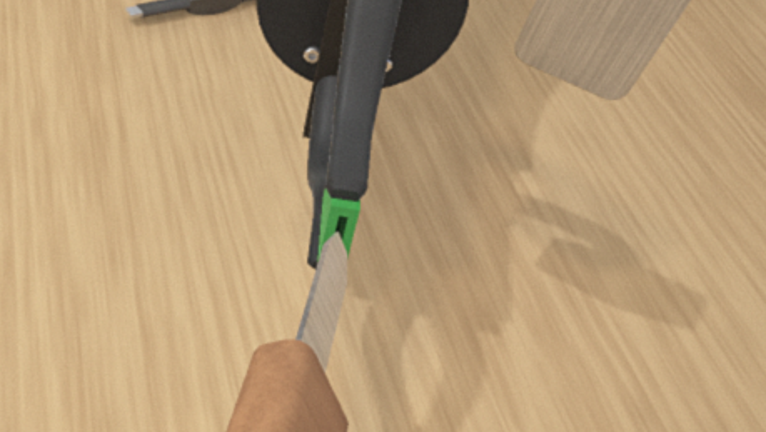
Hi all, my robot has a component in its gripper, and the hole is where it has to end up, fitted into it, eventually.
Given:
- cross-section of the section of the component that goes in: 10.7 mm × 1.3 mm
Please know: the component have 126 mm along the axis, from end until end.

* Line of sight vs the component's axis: 33.4°
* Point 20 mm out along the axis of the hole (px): (335, 292)
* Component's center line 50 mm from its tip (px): (299, 398)
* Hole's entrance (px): (338, 237)
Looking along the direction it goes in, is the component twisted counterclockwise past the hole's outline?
Yes.
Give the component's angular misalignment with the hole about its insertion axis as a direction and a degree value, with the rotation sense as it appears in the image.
anticlockwise 31.8 deg
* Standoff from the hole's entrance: 6 mm
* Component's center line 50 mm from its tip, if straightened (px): (333, 406)
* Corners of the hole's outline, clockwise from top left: (338, 215), (348, 217), (337, 259), (328, 257)
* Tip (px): (341, 242)
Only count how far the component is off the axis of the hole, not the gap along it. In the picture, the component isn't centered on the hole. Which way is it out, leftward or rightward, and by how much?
Rightward, 1 mm
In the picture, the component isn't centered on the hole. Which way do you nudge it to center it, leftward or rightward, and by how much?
Leftward, 1 mm
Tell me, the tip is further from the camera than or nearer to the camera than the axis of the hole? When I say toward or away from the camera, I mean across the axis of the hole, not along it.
Nearer
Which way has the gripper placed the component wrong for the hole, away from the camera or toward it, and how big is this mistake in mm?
Toward the camera, 3 mm.
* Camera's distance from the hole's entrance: 19.4 cm
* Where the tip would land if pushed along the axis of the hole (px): (341, 227)
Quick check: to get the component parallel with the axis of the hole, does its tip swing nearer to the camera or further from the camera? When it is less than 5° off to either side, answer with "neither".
neither
